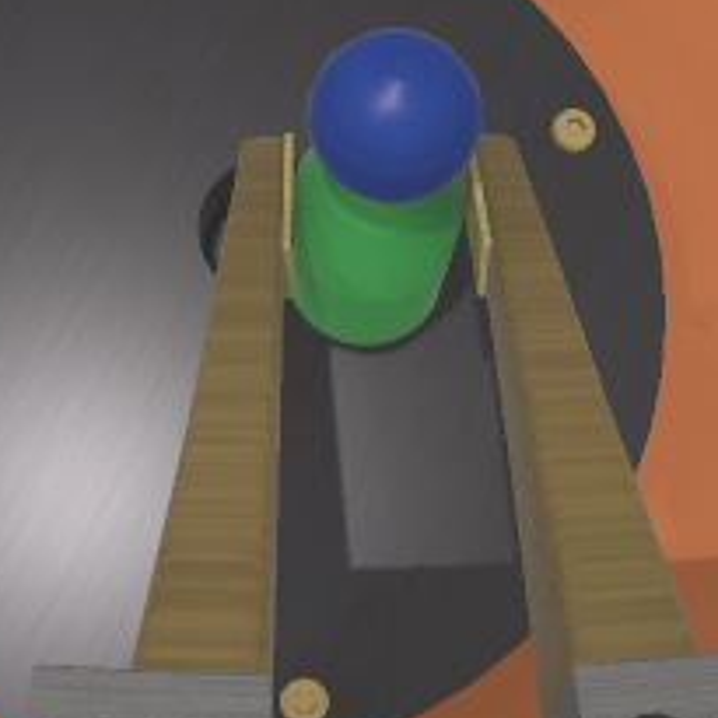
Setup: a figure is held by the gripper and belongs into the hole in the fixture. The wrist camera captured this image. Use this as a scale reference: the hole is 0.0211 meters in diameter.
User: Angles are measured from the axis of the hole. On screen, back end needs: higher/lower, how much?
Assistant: Lower, 10°
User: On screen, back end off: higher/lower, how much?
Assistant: Higher, 10°
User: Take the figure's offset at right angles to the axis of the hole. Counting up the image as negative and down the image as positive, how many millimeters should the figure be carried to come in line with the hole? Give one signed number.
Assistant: -8.0 mm
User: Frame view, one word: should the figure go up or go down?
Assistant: up
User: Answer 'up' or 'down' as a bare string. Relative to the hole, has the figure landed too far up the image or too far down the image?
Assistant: down
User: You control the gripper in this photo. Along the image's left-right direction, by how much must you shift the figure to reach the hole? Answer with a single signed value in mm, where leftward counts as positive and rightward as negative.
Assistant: +12.4 mm
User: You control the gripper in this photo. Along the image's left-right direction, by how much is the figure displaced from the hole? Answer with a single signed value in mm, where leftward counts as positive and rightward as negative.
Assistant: -12.4 mm
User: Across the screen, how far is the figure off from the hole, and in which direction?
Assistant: 12.4 mm to the right
